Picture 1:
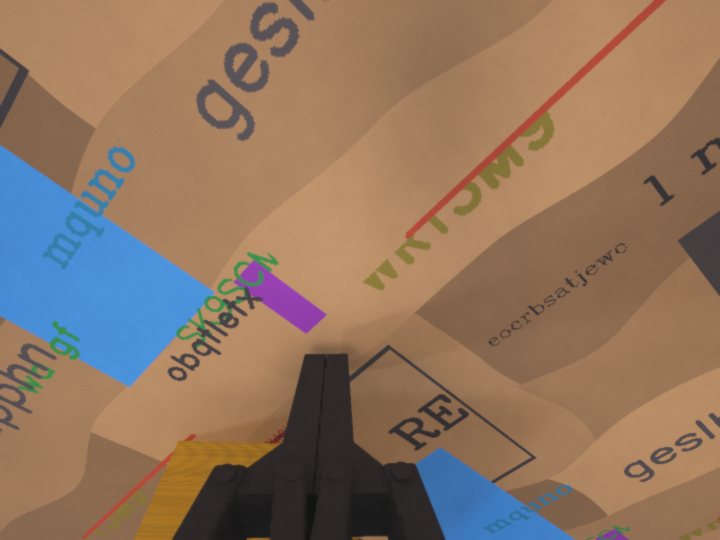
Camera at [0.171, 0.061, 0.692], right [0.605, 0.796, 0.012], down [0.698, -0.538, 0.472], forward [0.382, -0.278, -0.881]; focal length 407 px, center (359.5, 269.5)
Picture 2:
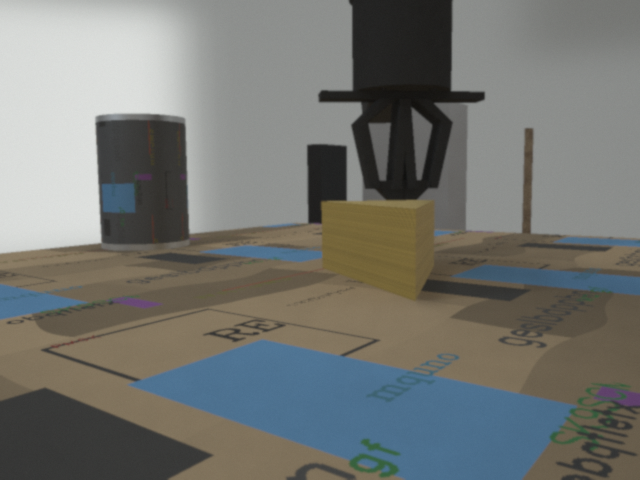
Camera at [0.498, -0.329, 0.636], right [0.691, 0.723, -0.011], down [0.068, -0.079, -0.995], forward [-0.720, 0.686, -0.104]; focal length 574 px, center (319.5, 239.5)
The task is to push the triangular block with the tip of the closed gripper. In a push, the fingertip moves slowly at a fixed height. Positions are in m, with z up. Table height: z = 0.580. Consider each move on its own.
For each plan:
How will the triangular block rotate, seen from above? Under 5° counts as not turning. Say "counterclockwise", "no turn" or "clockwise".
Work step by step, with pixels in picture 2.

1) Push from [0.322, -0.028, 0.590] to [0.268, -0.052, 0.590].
Center of mass: [388, 239]
Path: [483, 255] to [387, 251]
Looking along the push, its line passes 0.028 m right of the center of mass.
Pushing on the right turns it counterclockwise.
Answer: counterclockwise

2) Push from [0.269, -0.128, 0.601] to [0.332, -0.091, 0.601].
Center of mass: [388, 239]
Path: [297, 246] to [435, 249]
Looking along the push, its line passes 0.037 m right of the center of mass.
Pushing on the right turns it counterclockwise.
Answer: counterclockwise

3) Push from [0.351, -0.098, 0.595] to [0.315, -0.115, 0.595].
Center of mass: [388, 239]
Path: [461, 264] to [378, 261]
Looking along the push, its line passes 0.048 m left of the center of mass.
Pushing on the left turns it clockwise.
Answer: clockwise

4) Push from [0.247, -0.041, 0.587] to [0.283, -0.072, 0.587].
Center of mass: [388, 239]
Path: [373, 253] to [385, 263]
Looking along the push, its line passes 0.001 m right of the center of mass.
That leaves almost no lever to turn it.
Answer: no turn

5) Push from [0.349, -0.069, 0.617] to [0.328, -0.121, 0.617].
Center of mass: [388, 239]
Path: [490, 215] to [391, 219]
Looking along the push, its line passes 0.055 m left of the center of mass.
Pushing on the left turns it clockwise.
Answer: clockwise

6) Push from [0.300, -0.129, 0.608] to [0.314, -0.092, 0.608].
Center of mass: [388, 239]
Path: [336, 236] to [406, 232]
Looking along the push, its line passes 0.031 m right of the center of mass.
Pushing on the right turns it counterclockwise.
Answer: counterclockwise

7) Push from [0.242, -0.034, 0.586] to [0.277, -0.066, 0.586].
Center of mass: [388, 239]
Path: [374, 252] to [383, 262]
Looking along the push, its line passes 0.001 m right of the center of mass.
That leaves almost no lever to turn it.
Answer: no turn

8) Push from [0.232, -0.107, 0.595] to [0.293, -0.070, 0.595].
Center of mass: [388, 239]
Path: [283, 247] to [399, 250]
Looking along the push, its line passes 0.001 m left of the center of mass.
The fingertip meets that side 38° from head-on, so it slides along it, and the force ends up left of the center of mass.
That turns it clockwise.
Answer: clockwise
